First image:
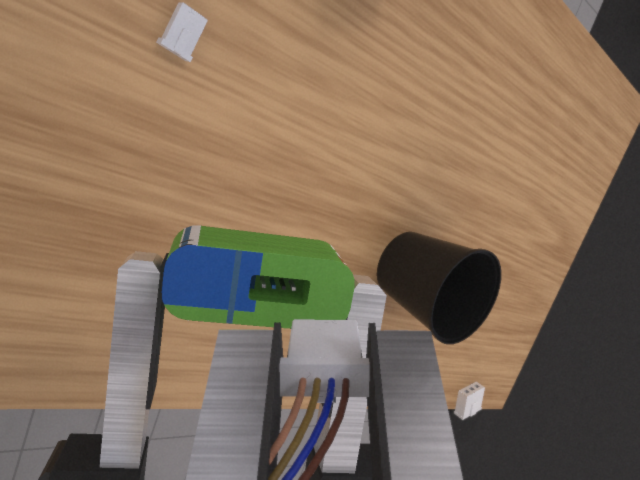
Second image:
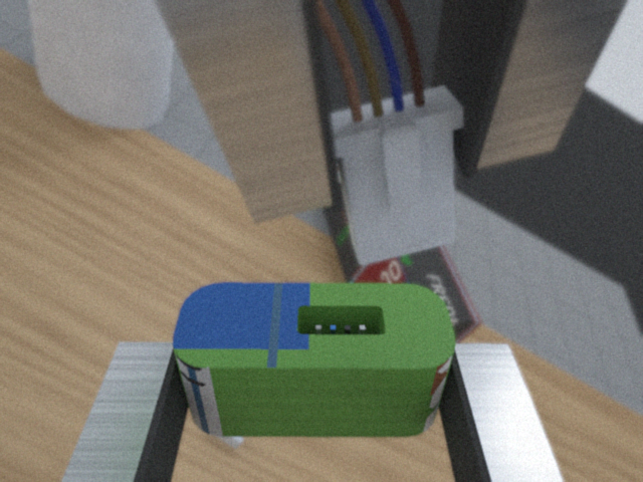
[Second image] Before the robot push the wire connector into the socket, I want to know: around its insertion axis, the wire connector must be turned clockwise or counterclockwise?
Clockwise
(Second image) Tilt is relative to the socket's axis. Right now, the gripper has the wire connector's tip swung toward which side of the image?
Right
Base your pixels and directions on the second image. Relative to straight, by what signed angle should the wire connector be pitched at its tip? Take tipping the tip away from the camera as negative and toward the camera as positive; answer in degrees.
+2.8°
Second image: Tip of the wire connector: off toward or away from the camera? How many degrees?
Away, 2.8°
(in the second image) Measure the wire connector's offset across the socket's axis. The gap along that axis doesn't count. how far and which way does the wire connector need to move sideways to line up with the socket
6.6 mm left
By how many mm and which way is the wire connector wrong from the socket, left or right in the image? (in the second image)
6.6 mm right
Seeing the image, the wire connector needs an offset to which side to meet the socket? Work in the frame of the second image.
The left
